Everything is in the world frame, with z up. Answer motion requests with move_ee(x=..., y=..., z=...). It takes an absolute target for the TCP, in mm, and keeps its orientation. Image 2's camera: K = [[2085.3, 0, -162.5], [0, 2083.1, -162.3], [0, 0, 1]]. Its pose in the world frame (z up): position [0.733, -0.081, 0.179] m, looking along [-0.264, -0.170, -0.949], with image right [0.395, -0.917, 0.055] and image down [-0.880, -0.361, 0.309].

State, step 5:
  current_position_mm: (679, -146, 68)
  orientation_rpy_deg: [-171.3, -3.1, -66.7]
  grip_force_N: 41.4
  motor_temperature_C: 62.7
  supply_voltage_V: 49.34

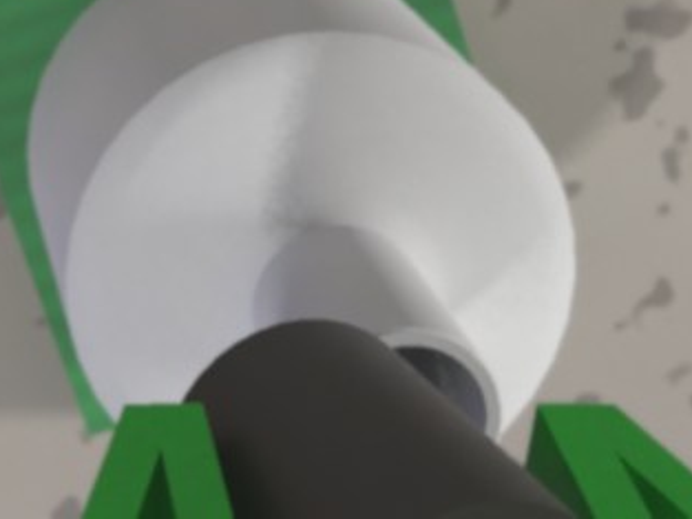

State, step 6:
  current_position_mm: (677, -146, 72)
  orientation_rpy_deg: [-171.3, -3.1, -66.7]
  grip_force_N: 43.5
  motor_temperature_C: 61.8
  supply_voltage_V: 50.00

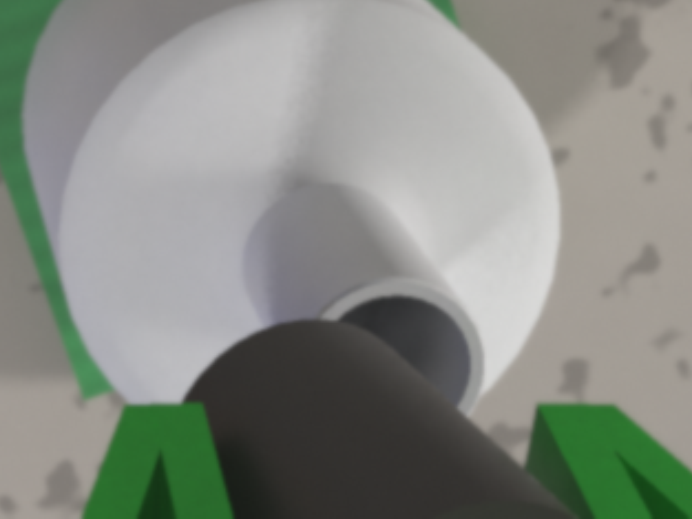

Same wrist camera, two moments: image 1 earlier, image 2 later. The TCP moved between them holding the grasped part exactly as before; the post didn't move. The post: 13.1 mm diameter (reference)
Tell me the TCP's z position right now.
72 mm
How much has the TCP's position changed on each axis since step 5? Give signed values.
(-2, 0, 4)
